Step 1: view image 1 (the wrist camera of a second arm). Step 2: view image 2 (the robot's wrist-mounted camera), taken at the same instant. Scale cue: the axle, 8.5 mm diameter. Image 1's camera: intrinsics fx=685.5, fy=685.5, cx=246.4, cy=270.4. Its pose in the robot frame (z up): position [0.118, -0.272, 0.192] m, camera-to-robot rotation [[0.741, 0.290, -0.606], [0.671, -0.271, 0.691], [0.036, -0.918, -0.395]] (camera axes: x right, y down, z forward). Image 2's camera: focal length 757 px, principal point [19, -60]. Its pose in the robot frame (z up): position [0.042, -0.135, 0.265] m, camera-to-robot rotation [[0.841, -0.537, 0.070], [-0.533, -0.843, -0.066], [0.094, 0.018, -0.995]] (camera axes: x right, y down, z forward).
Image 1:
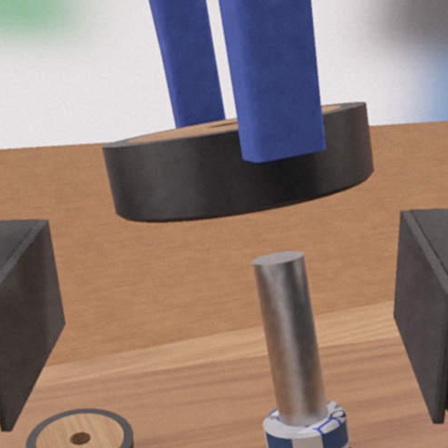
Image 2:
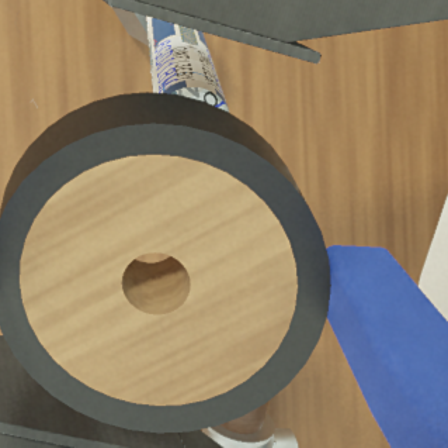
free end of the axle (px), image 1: [277, 257]
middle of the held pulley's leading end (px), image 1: [244, 192]
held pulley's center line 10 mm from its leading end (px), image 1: [234, 133]
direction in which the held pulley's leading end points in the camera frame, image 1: [0.16, 0.95, 0.26]
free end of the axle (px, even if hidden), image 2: [207, 194]
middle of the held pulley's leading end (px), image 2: [149, 234]
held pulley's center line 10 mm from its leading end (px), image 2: [155, 276]
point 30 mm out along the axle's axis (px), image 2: [233, 320]
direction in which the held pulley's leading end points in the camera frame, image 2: [0.10, -0.17, 0.98]
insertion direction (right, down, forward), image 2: [0.14, -0.17, 0.98]
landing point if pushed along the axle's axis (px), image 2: [147, 198]
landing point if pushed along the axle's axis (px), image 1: [254, 251]
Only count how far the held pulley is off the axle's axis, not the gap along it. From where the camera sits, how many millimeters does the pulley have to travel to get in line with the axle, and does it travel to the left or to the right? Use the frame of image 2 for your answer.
9.3 mm, to the right
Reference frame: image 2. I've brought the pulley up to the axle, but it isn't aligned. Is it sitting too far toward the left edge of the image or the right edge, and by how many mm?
The left edge, 9.3 mm
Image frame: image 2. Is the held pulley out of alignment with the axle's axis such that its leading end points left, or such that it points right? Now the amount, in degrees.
3° left
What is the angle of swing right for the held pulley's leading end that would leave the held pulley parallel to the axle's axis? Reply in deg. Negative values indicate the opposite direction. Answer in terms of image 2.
3
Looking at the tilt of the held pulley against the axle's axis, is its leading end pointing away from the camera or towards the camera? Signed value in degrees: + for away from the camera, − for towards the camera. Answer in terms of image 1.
3
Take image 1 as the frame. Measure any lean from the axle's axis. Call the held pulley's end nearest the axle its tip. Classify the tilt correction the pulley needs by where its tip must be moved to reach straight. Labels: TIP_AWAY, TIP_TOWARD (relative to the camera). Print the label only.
TIP_TOWARD
